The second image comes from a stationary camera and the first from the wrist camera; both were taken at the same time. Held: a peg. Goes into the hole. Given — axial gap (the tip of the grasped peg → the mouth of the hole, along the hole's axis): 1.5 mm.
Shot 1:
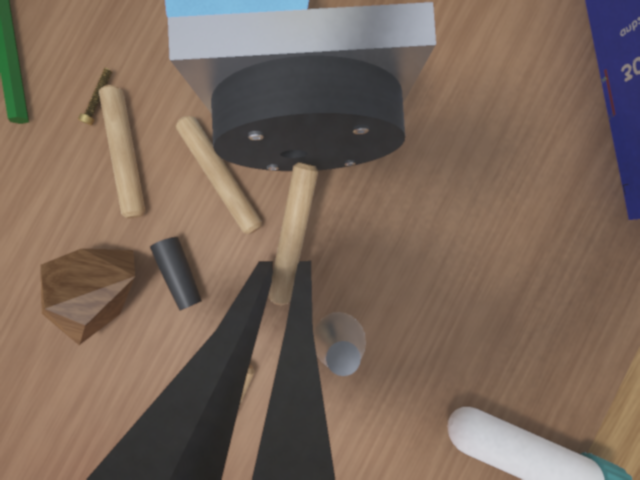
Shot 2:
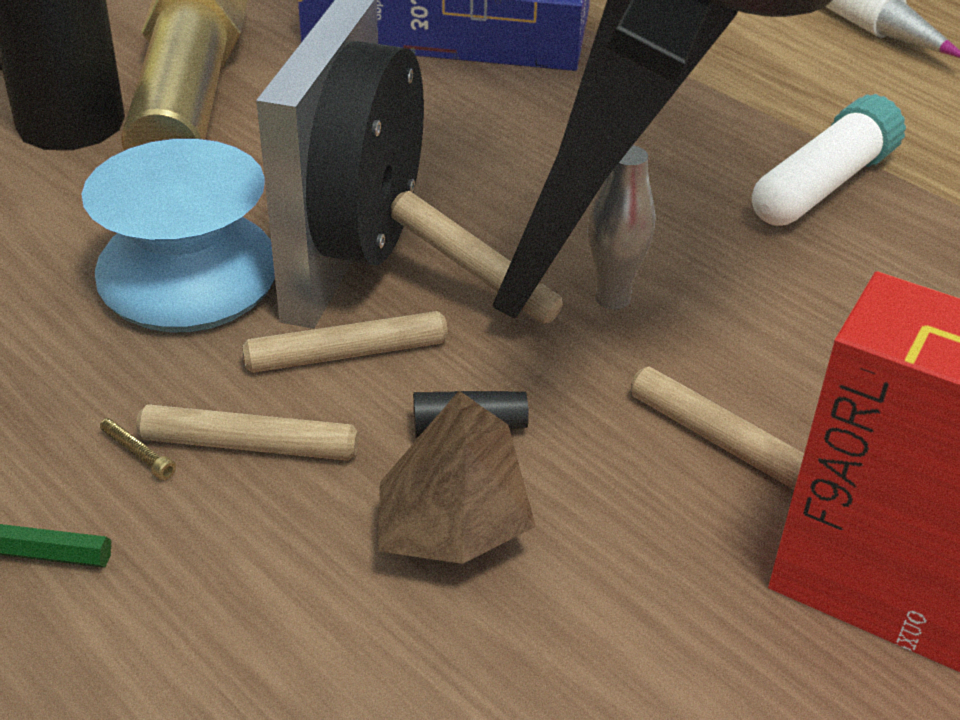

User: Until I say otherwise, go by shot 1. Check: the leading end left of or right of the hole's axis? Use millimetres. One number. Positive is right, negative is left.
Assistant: +5
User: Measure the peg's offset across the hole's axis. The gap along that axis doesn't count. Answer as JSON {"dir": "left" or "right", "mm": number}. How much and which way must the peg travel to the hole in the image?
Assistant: {"dir": "left", "mm": 5}
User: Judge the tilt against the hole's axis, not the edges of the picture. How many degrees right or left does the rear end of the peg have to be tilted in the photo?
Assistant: 15° right.
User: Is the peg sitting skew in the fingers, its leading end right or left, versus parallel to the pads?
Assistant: Right
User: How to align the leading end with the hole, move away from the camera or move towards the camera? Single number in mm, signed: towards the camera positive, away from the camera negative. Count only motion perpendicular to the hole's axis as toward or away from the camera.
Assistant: +10
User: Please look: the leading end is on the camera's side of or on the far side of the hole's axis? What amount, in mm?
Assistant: Far side, 10 mm
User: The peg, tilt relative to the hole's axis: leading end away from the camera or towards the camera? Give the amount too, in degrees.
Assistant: Towards, 20 degrees
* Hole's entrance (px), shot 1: [293, 154]
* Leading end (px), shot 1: [306, 164]
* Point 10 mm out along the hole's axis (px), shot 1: [295, 180]
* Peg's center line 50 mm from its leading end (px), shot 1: [283, 278]
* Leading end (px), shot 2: [396, 201]
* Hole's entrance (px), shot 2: [386, 181]
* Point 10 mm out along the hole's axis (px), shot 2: [418, 186]
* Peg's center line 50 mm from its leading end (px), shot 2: [525, 292]
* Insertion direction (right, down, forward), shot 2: [-0.97, -0.19, 0.18]
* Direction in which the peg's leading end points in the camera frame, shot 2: [-0.80, -0.58, 0.15]
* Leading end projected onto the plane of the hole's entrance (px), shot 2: [392, 200]
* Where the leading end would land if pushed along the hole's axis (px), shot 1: [306, 160]
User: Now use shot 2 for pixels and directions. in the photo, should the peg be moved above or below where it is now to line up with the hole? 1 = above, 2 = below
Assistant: 1
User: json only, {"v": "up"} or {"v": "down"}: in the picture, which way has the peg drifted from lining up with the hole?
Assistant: {"v": "down"}
